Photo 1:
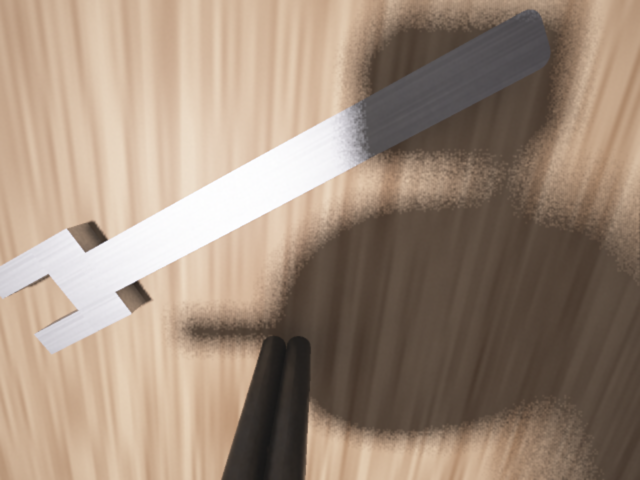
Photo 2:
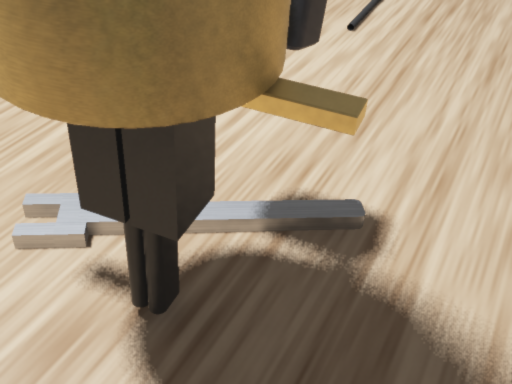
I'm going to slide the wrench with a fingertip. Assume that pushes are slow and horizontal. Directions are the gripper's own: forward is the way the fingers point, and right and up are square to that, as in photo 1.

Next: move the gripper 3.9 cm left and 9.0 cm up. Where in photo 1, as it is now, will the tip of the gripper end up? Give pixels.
(114, 29)

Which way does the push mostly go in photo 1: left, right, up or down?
up

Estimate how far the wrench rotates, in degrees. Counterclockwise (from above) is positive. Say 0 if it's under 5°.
-32
